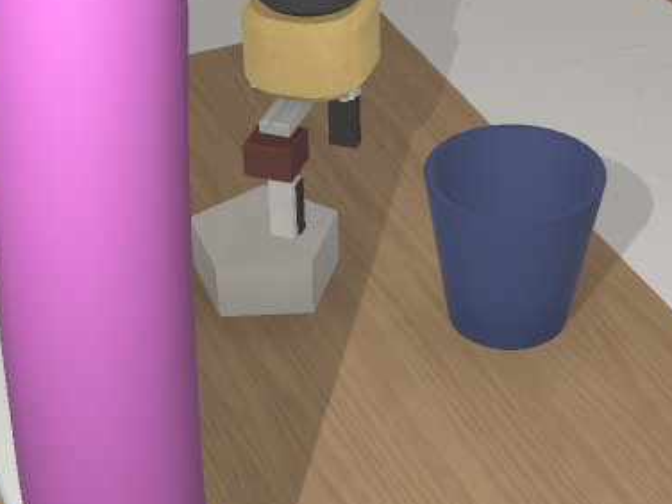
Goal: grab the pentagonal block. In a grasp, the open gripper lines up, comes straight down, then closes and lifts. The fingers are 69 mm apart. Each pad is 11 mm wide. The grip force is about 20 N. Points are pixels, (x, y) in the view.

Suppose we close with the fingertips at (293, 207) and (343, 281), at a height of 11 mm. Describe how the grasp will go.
It slips out as the fingers close.
